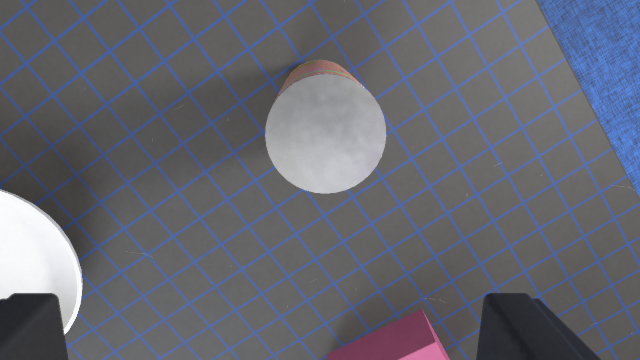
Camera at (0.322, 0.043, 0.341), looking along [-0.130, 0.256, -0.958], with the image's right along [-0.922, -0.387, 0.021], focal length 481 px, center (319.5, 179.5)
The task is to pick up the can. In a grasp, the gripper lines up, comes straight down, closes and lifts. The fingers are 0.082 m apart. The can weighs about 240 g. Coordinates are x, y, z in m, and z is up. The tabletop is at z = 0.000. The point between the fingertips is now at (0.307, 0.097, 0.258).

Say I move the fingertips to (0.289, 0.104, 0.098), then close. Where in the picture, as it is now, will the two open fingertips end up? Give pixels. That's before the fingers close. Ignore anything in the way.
(243, 172) and (399, 173)

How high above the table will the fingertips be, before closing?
0.098 m

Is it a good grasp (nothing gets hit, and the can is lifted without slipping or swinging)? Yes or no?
No

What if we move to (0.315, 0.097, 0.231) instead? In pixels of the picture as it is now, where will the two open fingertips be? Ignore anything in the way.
(81, 255) and (412, 256)
